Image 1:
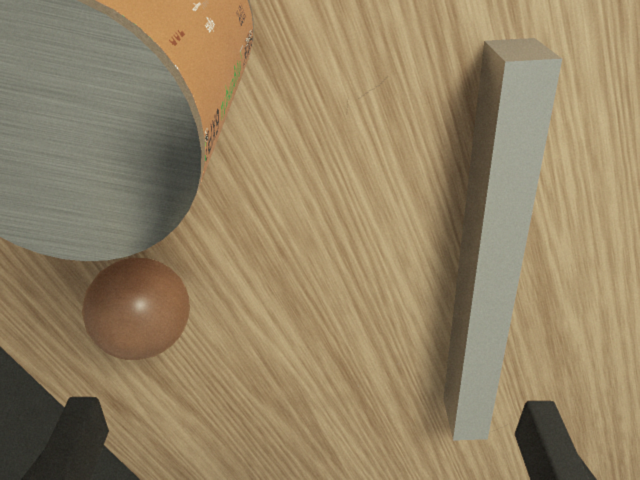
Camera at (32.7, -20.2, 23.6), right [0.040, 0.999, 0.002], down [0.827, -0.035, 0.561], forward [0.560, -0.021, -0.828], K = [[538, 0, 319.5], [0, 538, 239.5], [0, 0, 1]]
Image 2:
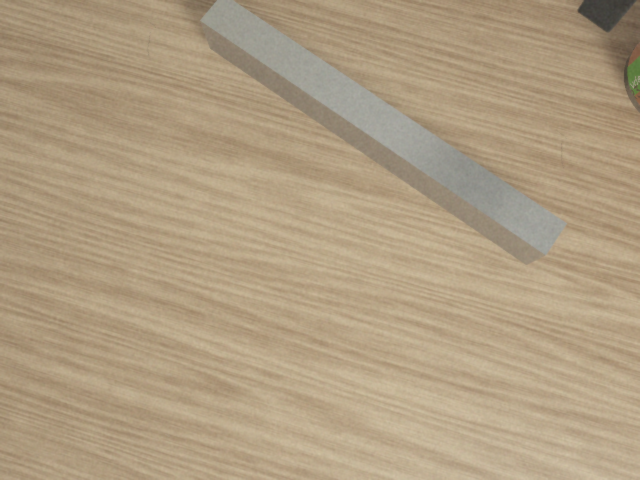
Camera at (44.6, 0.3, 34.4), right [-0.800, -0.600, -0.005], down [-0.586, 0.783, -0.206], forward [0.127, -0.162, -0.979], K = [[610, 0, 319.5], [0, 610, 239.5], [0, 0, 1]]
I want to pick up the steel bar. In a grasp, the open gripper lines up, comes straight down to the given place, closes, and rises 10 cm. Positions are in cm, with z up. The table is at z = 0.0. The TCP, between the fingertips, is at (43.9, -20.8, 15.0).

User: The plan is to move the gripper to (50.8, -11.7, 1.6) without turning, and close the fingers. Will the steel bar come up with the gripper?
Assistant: Yes
